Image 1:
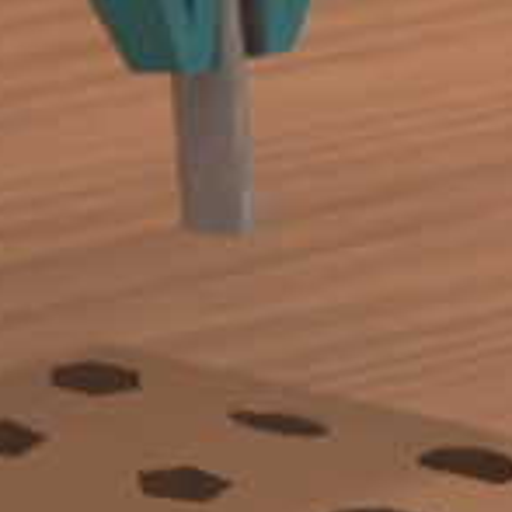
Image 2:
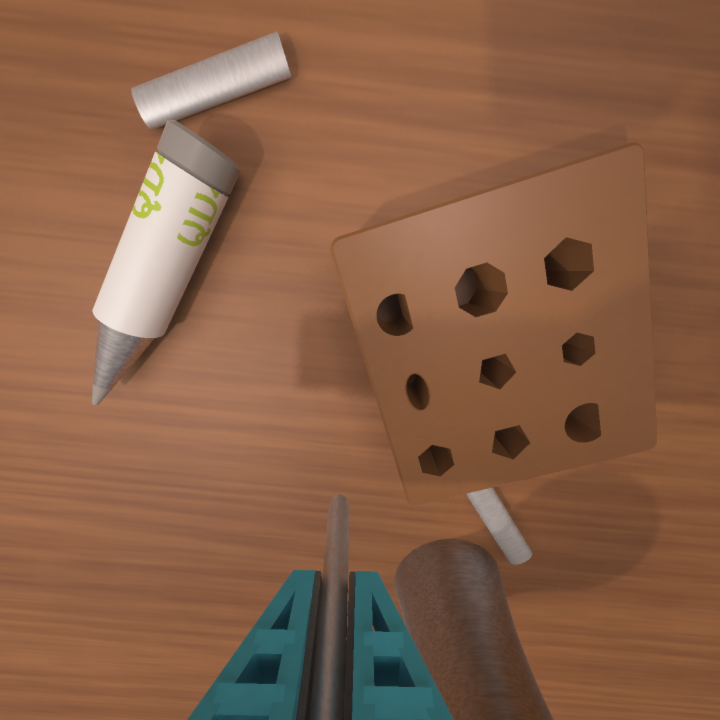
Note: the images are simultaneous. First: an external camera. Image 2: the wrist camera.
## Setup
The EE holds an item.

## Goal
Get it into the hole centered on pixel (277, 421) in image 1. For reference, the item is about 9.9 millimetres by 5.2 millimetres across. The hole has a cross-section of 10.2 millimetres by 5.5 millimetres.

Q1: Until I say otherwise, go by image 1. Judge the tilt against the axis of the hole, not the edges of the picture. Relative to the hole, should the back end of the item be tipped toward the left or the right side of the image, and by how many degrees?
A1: Toward the right side, 8 degrees
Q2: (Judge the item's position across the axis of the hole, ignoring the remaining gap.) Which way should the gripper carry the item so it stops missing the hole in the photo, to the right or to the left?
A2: It should carry it to the right.
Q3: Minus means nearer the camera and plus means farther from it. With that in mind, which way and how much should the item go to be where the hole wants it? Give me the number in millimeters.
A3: -33.6 mm
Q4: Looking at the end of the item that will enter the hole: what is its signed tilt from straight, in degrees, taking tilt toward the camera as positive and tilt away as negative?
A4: 6°
